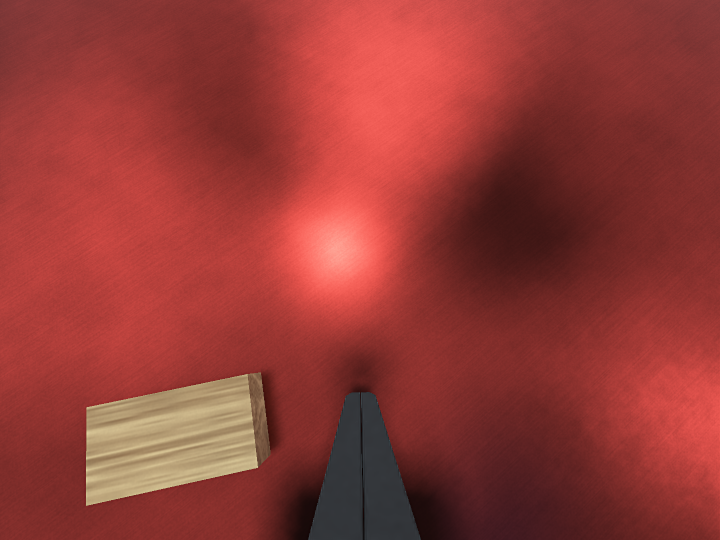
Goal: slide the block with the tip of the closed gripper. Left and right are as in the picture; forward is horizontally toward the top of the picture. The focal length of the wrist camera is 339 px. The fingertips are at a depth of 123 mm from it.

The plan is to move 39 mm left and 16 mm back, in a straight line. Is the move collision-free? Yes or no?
No
